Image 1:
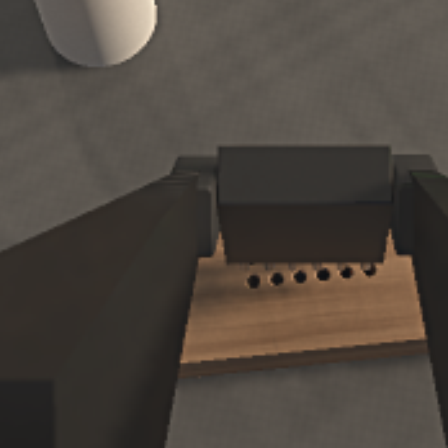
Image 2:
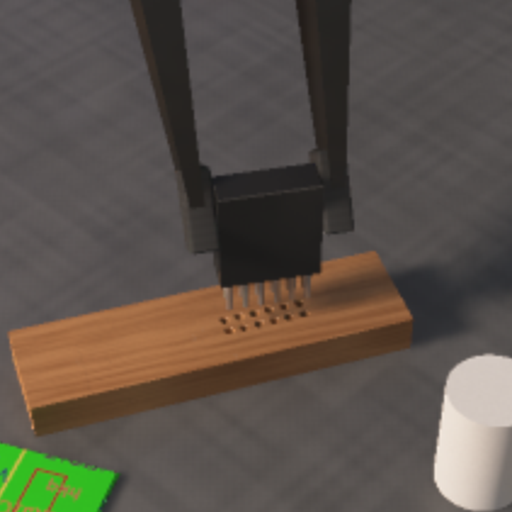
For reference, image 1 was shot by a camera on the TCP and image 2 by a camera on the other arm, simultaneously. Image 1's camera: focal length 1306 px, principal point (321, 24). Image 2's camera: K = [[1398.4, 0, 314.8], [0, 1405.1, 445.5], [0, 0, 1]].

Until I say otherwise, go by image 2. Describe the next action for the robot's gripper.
Turn the held connector 5° counterclockwise, as seen from its tail end. Move the held connector 0.0007 m left and 0.0006 m to the near side. Then slide it straight in.
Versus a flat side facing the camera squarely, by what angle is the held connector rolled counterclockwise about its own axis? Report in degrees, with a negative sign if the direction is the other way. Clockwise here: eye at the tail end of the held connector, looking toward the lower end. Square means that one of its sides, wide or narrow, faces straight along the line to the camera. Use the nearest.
13
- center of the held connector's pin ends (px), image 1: (304, 255)
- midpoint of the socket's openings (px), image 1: (310, 264)
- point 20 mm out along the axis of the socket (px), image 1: (310, 218)
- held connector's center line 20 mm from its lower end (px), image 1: (304, 207)
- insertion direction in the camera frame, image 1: [-0.01, 0.47, 0.88]
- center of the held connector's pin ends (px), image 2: (267, 296)
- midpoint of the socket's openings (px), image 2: (264, 316)
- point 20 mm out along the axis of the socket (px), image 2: (263, 249)
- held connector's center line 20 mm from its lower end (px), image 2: (267, 226)
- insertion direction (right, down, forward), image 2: [-0.02, 0.65, 0.76]
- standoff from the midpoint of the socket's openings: 0.0056 m
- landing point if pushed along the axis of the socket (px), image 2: (267, 314)
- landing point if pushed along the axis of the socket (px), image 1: (304, 267)
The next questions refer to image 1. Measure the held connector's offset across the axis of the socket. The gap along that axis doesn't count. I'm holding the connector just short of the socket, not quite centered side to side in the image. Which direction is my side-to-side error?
Leftward.
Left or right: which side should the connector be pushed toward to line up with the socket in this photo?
right
